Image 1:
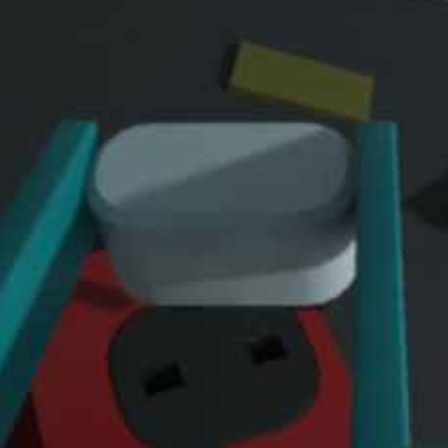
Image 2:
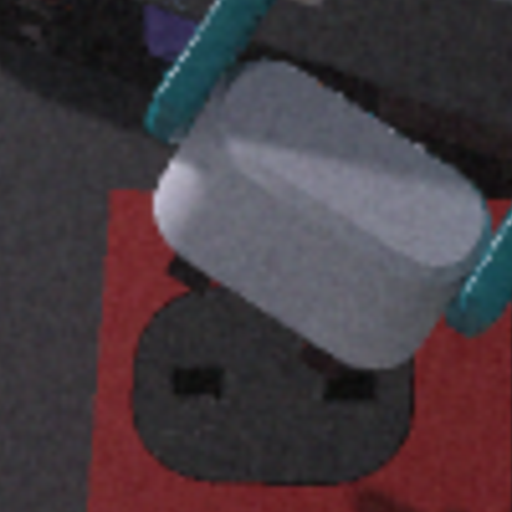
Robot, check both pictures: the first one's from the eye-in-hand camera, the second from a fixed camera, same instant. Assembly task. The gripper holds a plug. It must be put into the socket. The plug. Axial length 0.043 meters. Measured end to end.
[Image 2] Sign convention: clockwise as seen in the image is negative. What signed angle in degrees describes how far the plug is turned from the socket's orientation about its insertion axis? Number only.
-25
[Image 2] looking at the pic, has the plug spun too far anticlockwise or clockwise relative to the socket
clockwise
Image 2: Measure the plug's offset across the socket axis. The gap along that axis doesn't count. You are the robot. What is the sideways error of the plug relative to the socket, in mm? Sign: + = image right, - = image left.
-2.6 mm
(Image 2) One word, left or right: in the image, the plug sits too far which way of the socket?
left
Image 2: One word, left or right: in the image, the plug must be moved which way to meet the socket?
right
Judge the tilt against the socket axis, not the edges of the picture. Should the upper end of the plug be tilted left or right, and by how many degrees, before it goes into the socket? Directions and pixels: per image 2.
Left, 19 degrees
